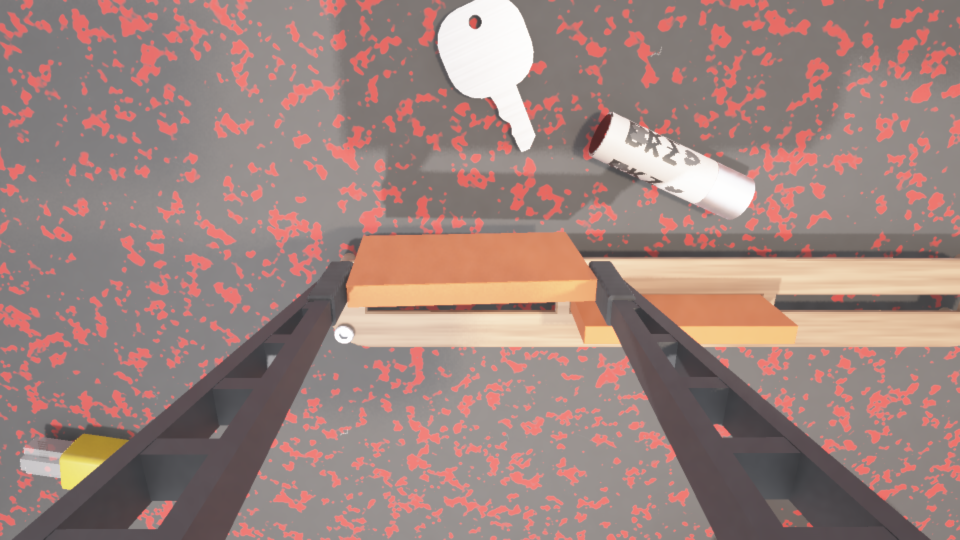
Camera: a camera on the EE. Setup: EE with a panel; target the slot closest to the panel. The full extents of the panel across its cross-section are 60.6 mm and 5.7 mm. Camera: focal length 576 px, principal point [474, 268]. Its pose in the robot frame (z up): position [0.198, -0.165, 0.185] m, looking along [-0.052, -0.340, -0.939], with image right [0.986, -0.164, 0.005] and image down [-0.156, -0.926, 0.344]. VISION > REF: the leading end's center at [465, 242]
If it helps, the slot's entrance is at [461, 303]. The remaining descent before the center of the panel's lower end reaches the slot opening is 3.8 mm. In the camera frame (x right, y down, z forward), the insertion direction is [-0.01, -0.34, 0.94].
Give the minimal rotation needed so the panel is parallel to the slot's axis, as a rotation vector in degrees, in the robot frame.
[-2, -3, 0]
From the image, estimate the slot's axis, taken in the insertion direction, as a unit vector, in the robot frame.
[0.00, 0.00, -1.00]
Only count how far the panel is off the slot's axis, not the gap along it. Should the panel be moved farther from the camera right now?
Yes
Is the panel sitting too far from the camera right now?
No
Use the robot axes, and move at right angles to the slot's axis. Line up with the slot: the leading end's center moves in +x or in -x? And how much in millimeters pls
-x, 5.0 mm
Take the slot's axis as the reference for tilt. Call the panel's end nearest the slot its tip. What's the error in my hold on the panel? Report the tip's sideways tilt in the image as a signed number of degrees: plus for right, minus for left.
-4°
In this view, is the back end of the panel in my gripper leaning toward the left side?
No
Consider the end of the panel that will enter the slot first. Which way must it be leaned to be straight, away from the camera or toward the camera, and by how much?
Away from the camera, 2°
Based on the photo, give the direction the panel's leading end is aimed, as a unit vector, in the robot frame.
[-0.06, 0.04, -1.00]
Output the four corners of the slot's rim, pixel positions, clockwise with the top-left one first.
[365, 294], [556, 294], [555, 312], [366, 312]
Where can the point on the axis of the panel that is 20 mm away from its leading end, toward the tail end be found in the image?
[469, 267]
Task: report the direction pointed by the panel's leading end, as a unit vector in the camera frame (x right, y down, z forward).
[-0.07, -0.37, 0.93]
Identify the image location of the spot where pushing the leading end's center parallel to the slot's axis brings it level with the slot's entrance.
[465, 239]
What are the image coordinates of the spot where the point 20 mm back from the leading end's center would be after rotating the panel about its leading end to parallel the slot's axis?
[464, 265]
